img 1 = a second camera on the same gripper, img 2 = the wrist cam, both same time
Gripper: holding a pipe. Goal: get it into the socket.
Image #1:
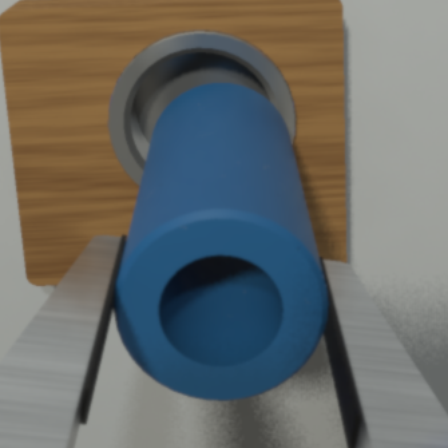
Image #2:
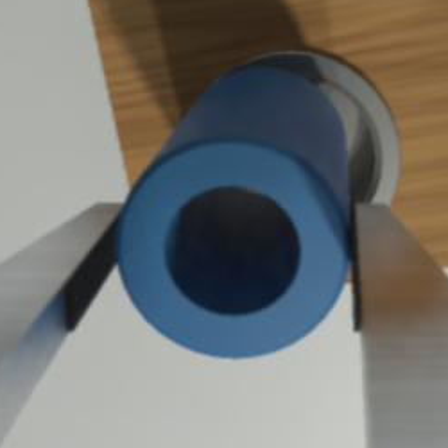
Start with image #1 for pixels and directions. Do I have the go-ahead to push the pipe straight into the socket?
No. Move the pipe 0.005 m left and 0.005 m closer to the camera. Then slide it straight in.

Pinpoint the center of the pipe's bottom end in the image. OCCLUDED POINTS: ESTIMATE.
(220, 149)

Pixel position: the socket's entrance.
(201, 123)

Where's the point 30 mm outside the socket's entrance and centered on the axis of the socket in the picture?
(198, 171)

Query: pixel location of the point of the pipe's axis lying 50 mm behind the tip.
(220, 252)

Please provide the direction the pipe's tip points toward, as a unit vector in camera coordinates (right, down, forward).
[0.00, -0.22, 0.98]

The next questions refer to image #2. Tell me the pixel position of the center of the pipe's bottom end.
(264, 148)

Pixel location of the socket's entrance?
(291, 160)

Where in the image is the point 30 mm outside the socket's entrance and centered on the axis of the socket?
(284, 197)

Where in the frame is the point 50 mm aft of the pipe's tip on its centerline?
(243, 215)

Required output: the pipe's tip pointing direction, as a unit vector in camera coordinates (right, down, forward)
[-0.02, -0.22, 0.97]

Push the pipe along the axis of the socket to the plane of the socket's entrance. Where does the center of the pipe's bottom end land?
(266, 142)

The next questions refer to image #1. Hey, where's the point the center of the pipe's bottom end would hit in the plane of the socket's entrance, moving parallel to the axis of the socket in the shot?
(220, 140)
